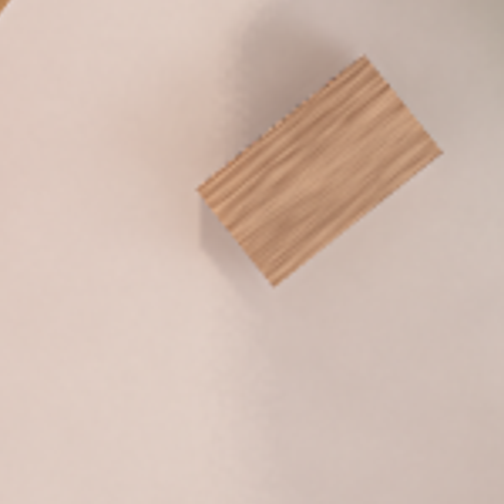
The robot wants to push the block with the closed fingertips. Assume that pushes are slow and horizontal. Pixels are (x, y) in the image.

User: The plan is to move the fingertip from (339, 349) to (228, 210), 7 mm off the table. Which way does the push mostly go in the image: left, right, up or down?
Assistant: up

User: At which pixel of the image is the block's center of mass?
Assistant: (317, 169)

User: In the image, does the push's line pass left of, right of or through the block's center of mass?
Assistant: Left of it

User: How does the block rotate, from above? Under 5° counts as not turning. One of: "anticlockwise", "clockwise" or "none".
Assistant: clockwise
